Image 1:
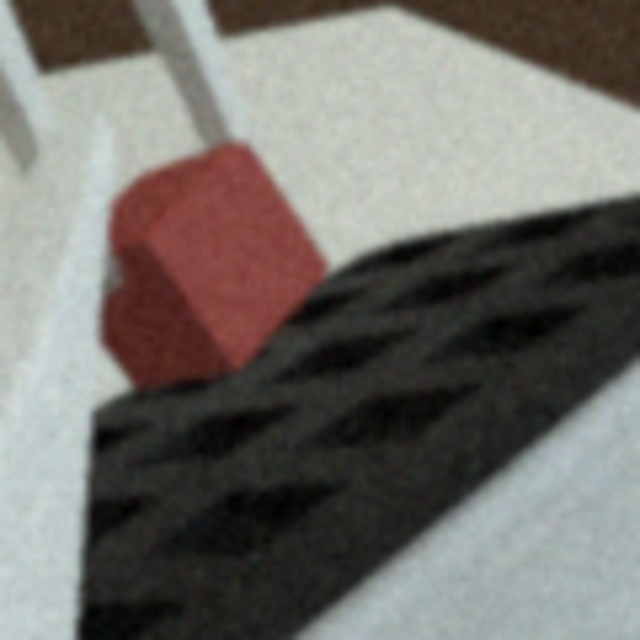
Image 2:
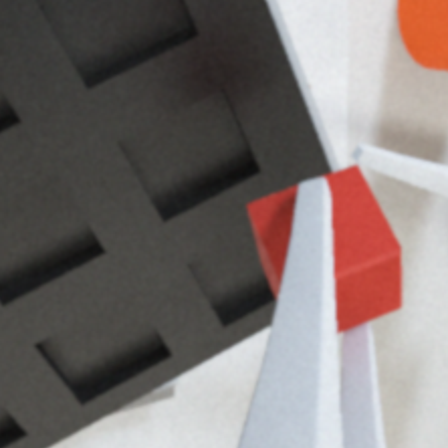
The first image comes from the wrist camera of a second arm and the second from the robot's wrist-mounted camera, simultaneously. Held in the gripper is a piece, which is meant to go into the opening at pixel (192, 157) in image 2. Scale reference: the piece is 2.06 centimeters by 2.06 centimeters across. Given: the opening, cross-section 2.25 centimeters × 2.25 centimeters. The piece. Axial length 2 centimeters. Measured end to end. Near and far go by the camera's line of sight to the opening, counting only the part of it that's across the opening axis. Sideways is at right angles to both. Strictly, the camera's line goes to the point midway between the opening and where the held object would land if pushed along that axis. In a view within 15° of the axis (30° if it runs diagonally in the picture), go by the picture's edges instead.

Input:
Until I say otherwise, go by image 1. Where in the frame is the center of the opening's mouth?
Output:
(242,519)

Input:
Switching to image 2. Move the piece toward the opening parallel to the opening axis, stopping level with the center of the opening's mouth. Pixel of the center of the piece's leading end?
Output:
(257,140)

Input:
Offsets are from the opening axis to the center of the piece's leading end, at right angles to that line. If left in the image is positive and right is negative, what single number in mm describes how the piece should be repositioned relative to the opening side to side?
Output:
+12.8 mm

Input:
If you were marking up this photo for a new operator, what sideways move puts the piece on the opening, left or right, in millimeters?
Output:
Left, 12.8 mm

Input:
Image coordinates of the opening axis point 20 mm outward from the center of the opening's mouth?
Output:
(224,214)

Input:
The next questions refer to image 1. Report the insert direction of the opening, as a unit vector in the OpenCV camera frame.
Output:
[0.32, 0.92, 0.24]

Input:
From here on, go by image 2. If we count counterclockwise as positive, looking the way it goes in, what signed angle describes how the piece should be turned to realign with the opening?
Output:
6°

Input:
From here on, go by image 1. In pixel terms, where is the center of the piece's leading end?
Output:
(233,331)

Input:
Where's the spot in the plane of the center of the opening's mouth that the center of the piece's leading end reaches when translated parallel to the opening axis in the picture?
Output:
(301,526)

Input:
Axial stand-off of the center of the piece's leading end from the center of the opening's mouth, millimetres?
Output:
26.7 mm

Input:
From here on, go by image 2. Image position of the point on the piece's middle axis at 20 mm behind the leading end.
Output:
(348,303)

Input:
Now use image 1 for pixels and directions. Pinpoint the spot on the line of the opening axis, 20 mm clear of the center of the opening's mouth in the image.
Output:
(193,381)

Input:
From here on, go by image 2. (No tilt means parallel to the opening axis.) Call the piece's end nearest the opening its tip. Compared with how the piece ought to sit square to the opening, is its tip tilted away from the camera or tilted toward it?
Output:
Toward it

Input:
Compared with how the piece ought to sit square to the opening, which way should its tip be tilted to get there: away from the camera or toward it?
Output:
Away from the camera

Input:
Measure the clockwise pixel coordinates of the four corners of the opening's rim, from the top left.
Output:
(117,142), (224,88), (261,172), (163,223)

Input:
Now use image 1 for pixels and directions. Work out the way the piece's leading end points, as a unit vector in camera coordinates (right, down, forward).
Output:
[0.54, 0.76, 0.36]

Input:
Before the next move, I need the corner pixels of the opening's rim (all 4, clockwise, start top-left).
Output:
(129,559), (232,489), (354,479), (253,553)

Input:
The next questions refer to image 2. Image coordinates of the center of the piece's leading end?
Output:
(306,213)

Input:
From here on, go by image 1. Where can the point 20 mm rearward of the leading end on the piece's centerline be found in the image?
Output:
(143,201)
